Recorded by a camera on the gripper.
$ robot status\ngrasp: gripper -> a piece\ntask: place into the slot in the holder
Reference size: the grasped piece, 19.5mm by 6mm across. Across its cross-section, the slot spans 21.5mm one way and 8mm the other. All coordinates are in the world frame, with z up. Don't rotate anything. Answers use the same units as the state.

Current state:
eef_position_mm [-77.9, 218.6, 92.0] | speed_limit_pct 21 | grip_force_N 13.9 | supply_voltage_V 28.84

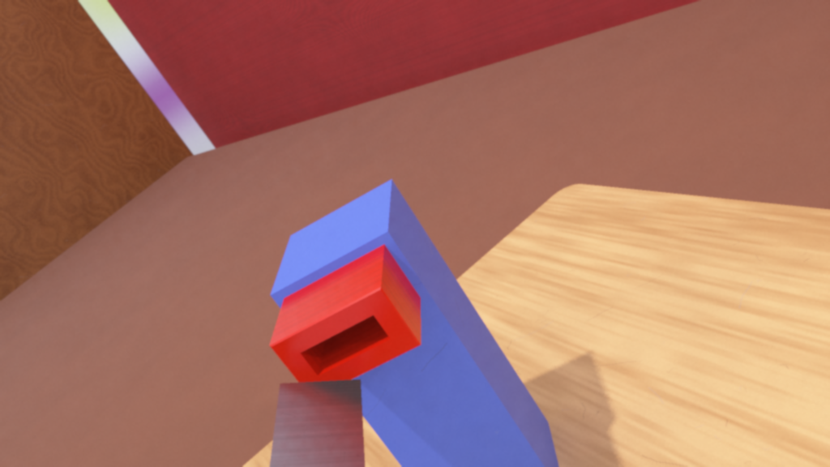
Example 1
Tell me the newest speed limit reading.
21%

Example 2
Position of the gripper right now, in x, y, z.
[-77.9, 218.6, 92.0]
